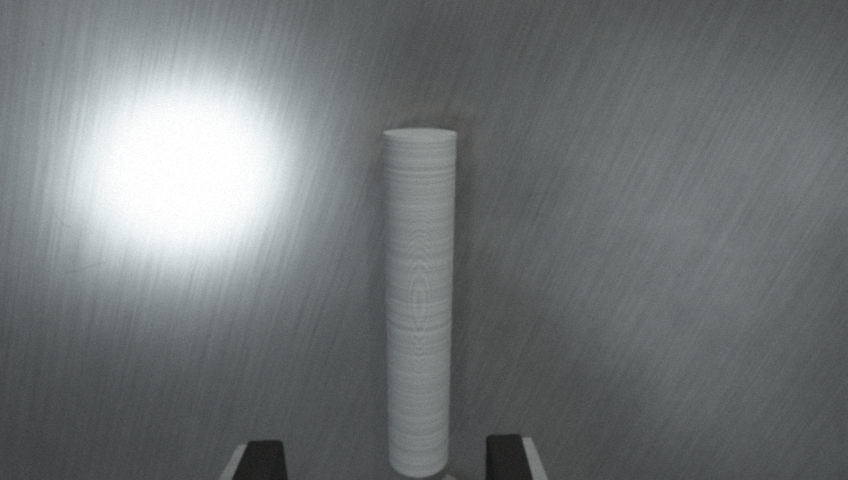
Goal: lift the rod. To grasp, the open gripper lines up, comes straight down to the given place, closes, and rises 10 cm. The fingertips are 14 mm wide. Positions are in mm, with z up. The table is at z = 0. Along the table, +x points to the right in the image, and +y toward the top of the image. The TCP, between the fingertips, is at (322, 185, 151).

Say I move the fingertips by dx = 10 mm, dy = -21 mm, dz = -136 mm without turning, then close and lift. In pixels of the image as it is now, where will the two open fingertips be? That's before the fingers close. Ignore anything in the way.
(374, 302) and (469, 300)

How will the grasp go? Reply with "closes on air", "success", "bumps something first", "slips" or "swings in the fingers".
success

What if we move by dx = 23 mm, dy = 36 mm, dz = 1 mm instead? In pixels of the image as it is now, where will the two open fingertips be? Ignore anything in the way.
(375, 336) and (595, 331)

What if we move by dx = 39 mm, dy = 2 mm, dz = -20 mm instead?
(445, 408) and (618, 404)
